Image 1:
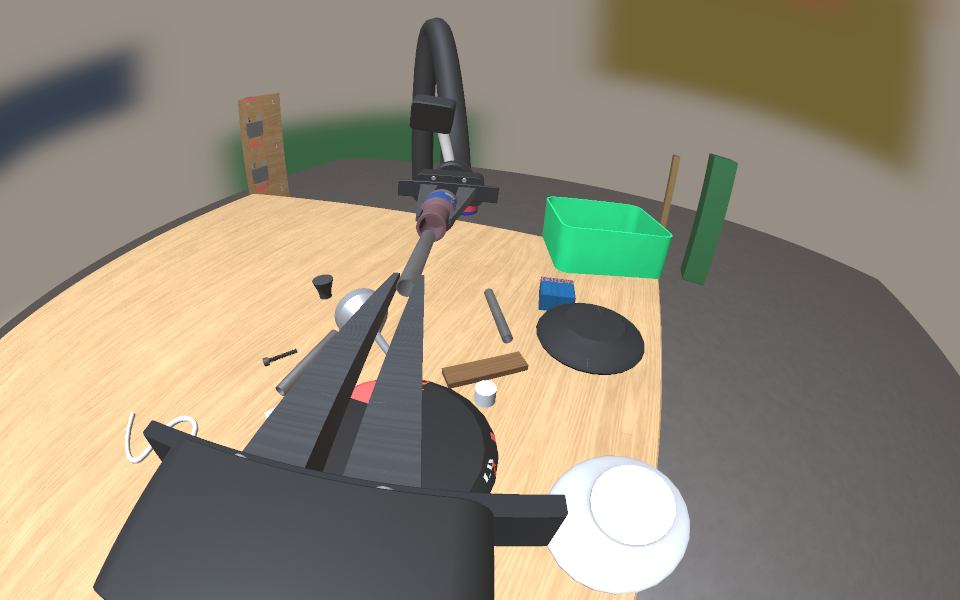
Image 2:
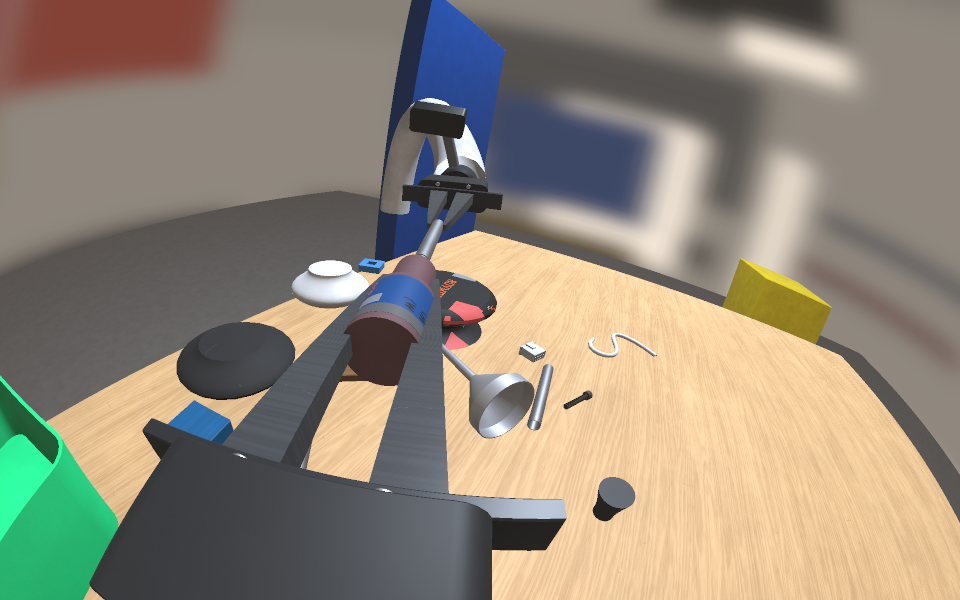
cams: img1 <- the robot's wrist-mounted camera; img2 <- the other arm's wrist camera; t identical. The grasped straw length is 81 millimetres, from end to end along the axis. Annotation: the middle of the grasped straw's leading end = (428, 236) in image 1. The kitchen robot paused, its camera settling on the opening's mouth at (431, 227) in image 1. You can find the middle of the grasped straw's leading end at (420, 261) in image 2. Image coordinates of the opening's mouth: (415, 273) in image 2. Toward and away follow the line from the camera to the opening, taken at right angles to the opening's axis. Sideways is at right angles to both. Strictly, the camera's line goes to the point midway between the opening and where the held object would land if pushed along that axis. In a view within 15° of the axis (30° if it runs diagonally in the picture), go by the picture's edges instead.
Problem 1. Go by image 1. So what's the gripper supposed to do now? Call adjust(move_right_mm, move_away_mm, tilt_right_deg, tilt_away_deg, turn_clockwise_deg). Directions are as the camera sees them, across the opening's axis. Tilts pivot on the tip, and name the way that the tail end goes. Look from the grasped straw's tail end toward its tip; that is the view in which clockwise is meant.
adjust(-0.9, -0.2, 0, 0, 0)
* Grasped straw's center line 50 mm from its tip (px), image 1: (416, 263)
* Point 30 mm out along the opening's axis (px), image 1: (425, 240)
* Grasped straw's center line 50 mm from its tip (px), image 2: (432, 236)
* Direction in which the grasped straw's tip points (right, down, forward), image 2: [-0.03, 0.48, -0.88]
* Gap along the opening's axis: 20 mm
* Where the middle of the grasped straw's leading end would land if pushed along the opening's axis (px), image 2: (414, 274)
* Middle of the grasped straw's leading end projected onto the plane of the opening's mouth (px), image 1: (432, 228)
